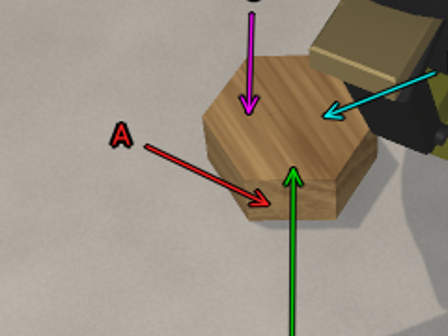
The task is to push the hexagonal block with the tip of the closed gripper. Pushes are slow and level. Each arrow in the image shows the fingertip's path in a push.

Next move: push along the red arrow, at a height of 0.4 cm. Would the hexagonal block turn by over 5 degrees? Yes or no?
Yes
